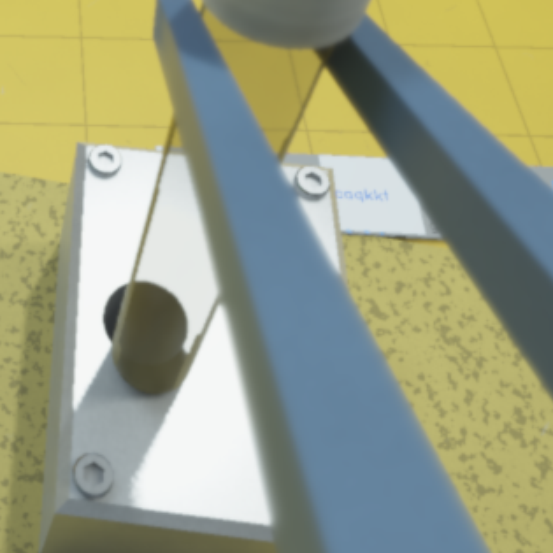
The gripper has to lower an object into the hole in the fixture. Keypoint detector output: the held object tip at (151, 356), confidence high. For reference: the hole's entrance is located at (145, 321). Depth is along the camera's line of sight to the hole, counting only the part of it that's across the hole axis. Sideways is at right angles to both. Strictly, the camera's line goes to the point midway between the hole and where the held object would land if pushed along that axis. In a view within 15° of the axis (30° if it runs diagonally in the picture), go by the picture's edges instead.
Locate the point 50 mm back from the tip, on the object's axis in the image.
(204, 202)

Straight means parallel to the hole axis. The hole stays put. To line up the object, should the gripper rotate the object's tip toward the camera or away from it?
Rotate the tip 3° away from the camera.

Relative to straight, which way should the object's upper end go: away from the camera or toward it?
Its upper end should go toward the camera.

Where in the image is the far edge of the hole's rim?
(161, 284)

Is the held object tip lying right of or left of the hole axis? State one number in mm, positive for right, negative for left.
3.1

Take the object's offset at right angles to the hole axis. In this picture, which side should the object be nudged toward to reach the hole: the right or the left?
It should be nudged toward the left.

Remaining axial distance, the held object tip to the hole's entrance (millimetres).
0.6 mm

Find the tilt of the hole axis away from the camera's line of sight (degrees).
23 degrees

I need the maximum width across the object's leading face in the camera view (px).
76 px

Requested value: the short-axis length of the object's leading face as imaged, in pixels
66 px

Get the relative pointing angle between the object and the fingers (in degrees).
68 degrees

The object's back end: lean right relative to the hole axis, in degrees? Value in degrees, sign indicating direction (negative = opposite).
-2

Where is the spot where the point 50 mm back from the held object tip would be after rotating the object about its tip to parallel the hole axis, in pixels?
(209, 225)

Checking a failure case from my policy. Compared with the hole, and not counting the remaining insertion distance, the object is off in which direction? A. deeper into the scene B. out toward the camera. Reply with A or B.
B

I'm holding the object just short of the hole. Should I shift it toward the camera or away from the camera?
I should shift it away from the camera.

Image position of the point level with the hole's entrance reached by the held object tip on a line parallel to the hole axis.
(150, 357)

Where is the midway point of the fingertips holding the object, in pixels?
(241, 6)

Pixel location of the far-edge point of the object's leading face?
(163, 325)
